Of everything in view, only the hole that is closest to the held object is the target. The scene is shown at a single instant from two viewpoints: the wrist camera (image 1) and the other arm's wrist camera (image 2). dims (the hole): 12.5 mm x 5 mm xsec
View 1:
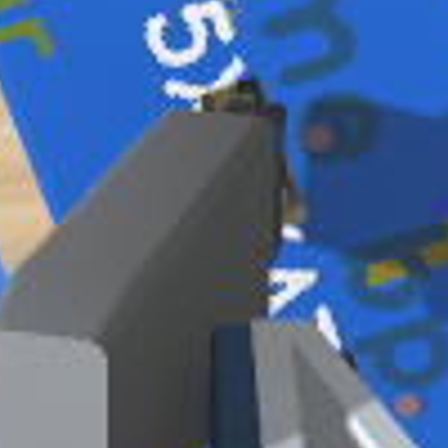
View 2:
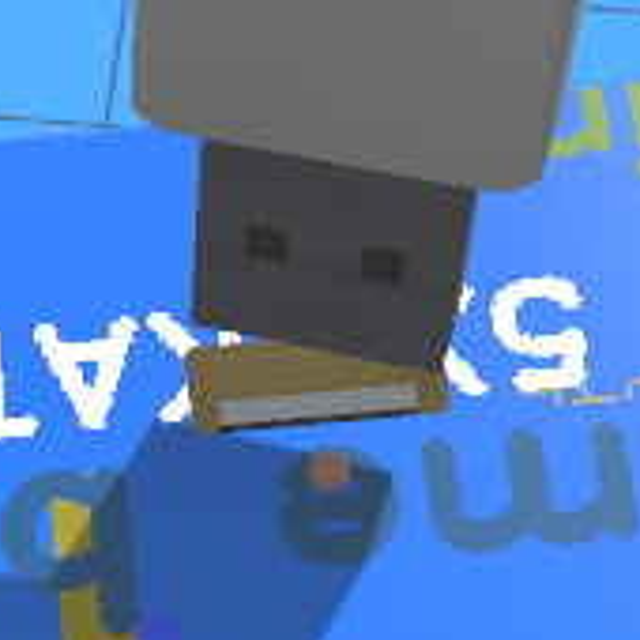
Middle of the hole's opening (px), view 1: (253, 158)
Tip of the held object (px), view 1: (255, 176)
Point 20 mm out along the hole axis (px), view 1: (260, 245)
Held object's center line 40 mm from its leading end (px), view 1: (98, 389)
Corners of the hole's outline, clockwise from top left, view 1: (197, 95), (258, 74), (308, 219), (248, 239)
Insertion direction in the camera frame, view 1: [0.04, -0.42, 0.91]
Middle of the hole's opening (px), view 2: (316, 379)
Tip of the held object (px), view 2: (324, 321)
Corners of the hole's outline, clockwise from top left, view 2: (183, 347), (438, 324), (451, 412), (193, 435)
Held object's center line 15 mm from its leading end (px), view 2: (355, 46)
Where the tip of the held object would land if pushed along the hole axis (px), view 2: (319, 381)
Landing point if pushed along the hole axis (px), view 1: (254, 156)
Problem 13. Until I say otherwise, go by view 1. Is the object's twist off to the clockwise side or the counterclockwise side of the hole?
clockwise
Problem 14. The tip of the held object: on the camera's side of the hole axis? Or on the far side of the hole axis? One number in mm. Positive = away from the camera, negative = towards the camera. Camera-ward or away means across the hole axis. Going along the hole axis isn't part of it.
-0.1
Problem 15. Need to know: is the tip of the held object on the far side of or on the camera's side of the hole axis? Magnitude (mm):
Camera's side, 0.1 mm
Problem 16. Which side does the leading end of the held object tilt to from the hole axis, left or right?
Right
